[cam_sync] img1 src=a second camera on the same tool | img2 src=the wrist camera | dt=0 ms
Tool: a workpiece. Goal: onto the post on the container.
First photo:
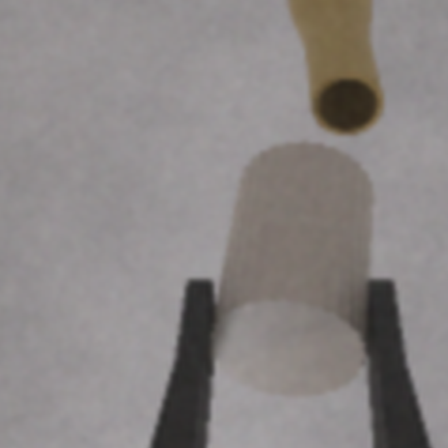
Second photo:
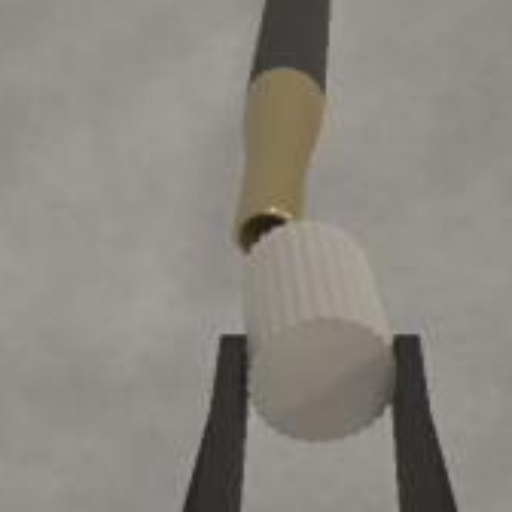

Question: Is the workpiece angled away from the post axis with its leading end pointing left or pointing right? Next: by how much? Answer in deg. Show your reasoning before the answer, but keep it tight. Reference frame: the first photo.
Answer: Leading end at [306, 191]
20 mm back along its center line: [290, 318]
If it were straight, that would be at [315, 296]
The difference has a component of 27.6 px left
At about 9.12 px/mm, that's 27.6 / 9.12 = 3.0 mm
Its back end leans asin(3.0 / 20) = 9° that way, so its leading end points right
=> 9° right
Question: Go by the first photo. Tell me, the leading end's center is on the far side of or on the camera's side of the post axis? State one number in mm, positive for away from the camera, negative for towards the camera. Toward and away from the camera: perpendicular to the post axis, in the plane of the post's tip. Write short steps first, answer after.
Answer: The first photo: leading end at [306, 191], post at [347, 105]
The second photo: leading end at [305, 278], post at [266, 237]
Let g be the gap along the axis, d the offset away from the first photo's camera, and s the offset to the right in the first photo
s ≈ -6.8 mm
In the first photo it looks 9.8 mm out along the axis: 0.5 g + 0.86 d + 0.04 s = 9.8
In the second photo it looks 4.7 mm out along the axis: 0.6 g - 0.77 d + 0.2 s = 4.7
Solving: g = 14.4 mm, d = 3.3 mm
=> 3.3
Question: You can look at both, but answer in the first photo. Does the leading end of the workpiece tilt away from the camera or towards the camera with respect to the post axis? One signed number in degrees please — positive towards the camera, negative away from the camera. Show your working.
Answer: If it were straight, the workpiece would be seen about 35° from end-on
It's seen about 45° from end-on
Its back end leans 45 - 35 = 10° away from the camera, so its leading end points towards the camera
=> 10
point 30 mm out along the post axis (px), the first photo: [370, 239]
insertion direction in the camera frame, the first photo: [-0.04, -0.50, 0.87]
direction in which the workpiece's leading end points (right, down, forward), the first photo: [0.10, -0.64, 0.76]
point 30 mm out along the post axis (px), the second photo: [248, 382]
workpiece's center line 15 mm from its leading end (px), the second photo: [315, 338]
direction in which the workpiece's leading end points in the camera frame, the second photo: [-0.10, -0.38, 0.92]
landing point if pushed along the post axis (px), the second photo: [309, 215]
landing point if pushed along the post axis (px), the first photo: [301, 132]
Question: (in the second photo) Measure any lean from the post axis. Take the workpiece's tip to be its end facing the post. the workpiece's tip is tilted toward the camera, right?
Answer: no
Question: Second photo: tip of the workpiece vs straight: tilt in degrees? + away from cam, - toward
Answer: +11°
